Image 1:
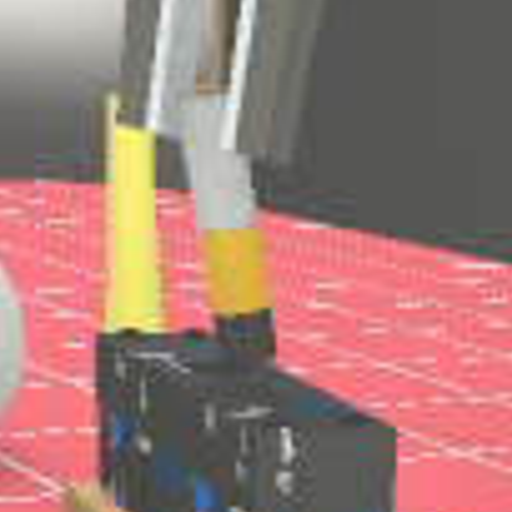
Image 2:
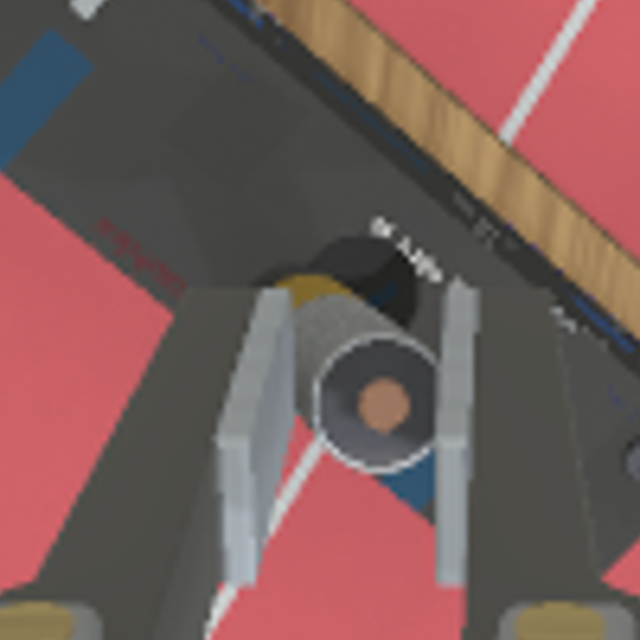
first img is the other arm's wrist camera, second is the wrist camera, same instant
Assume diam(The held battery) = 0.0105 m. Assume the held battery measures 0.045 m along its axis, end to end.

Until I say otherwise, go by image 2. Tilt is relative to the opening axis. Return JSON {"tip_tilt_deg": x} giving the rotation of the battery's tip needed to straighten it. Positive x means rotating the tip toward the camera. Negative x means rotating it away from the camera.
{"tip_tilt_deg": 7}

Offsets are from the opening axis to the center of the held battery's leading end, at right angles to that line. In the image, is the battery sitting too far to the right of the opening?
No

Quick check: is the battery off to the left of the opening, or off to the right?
It's off to the left.

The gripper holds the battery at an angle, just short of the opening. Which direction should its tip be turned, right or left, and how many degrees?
Right, 8 degrees

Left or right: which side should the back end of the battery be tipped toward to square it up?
Left

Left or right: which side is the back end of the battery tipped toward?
Right

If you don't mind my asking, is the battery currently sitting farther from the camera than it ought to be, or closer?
farther

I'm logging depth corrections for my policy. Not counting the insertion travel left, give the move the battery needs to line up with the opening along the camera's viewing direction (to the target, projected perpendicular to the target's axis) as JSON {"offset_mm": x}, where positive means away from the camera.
{"offset_mm": -1}
